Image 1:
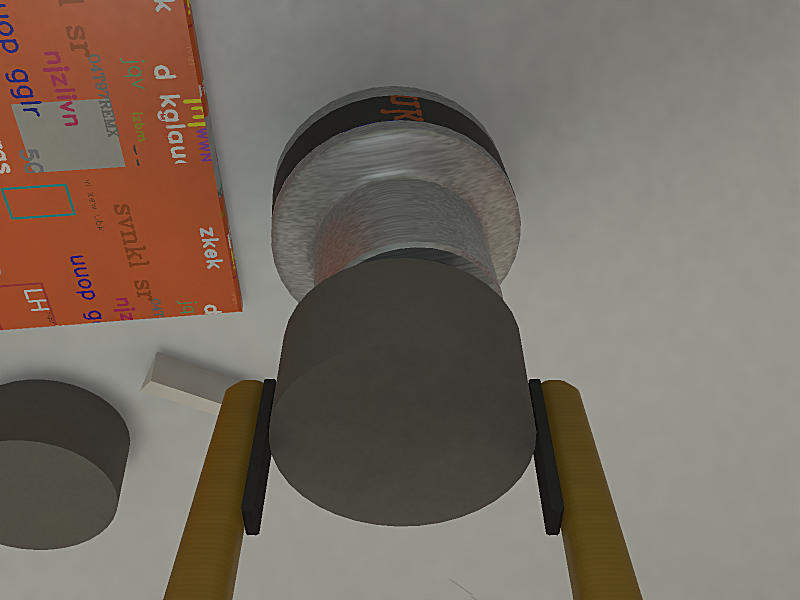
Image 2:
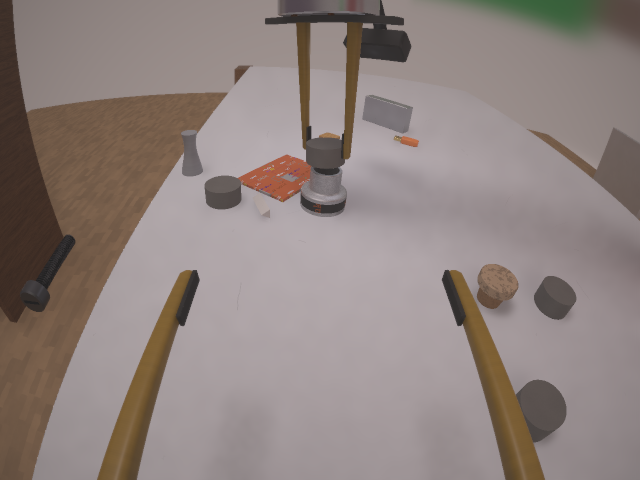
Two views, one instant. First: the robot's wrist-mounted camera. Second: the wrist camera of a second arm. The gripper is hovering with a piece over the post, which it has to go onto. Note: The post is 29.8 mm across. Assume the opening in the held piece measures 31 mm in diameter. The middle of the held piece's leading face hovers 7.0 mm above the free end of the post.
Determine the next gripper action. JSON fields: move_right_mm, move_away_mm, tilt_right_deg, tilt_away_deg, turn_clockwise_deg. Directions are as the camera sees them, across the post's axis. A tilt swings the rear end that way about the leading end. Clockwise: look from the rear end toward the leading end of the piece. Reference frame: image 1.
{"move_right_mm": 2.0, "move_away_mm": 0.3, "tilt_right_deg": 5, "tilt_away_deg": 0, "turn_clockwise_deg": 0}
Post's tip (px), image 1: [410, 322]
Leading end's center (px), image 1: [402, 353]
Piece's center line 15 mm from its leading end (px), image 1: [402, 427]
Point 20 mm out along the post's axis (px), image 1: [426, 415]
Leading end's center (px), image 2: [325, 161]
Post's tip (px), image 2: [326, 169]
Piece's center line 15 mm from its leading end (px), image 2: [325, 146]
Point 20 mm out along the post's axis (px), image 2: [328, 149]
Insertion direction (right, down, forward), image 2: [-0.09, 0.79, 0.61]
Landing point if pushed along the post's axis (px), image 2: [324, 168]
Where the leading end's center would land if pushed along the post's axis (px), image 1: [397, 323]
